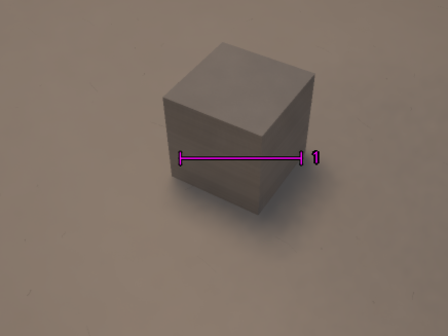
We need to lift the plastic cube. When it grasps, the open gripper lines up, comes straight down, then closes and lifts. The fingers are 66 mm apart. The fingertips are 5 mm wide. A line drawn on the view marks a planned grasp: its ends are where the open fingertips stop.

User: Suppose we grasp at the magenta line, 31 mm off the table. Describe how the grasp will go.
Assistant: It slips out as the fingers close.
